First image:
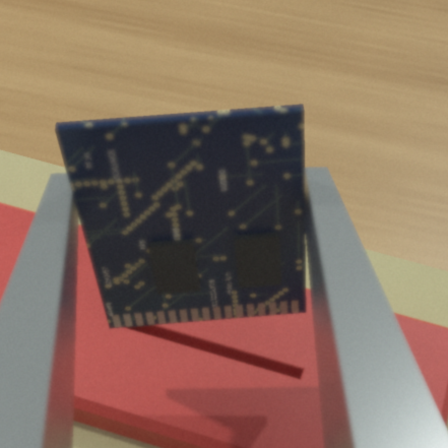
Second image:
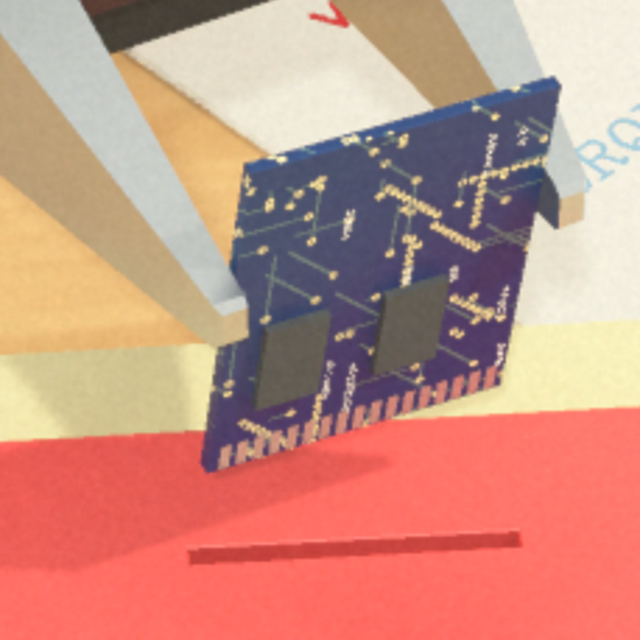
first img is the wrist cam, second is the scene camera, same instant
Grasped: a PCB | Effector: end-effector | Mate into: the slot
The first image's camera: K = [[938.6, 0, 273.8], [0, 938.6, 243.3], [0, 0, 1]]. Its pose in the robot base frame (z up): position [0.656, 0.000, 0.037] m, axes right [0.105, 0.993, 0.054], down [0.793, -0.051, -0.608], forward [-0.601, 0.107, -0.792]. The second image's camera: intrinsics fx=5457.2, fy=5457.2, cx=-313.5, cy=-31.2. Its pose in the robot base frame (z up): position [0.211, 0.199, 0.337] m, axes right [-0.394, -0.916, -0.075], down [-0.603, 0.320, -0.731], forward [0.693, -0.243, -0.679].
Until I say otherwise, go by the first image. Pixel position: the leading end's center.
(208, 317)
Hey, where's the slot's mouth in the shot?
(213, 347)
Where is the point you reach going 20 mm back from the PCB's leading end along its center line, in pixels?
(197, 244)
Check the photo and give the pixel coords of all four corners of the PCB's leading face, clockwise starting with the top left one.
(110, 322), (305, 306), (306, 313), (109, 329)
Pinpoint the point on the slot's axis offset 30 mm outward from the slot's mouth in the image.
(214, 257)
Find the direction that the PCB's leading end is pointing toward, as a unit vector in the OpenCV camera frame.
[0.03, 0.66, 0.75]
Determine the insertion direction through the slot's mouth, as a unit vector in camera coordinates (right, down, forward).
[-0.05, 0.61, 0.79]
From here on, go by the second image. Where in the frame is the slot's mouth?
(353, 546)
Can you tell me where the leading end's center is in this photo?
(351, 425)
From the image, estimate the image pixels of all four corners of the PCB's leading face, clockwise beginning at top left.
(199, 464), (493, 376), (500, 386), (206, 475)
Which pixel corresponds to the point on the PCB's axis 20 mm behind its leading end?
(372, 303)
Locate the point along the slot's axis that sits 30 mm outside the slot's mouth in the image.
(356, 360)
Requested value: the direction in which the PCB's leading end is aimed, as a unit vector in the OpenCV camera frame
[-0.03, 0.70, 0.71]
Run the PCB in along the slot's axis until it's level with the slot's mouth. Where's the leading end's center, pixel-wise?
(350, 523)
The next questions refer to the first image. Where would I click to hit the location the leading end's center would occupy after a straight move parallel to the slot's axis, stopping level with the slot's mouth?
(208, 362)
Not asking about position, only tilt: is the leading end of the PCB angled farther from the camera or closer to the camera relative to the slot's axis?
closer
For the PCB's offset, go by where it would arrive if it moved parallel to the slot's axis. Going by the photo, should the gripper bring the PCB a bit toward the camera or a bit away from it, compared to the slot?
A bit away from the camera, 3.3 mm.
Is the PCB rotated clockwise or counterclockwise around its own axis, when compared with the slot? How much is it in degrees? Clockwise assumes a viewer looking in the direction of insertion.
21° counterclockwise
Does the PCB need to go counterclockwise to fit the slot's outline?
No
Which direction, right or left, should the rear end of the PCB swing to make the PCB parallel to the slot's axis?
right
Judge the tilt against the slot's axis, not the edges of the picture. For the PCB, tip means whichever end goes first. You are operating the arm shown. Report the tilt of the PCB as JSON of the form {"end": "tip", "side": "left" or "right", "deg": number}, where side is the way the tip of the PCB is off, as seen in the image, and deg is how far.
{"end": "tip", "side": "right", "deg": 5}
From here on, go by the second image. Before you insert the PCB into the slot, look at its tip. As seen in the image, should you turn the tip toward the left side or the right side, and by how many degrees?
The right side, 6 degrees
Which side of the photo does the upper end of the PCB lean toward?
The right.
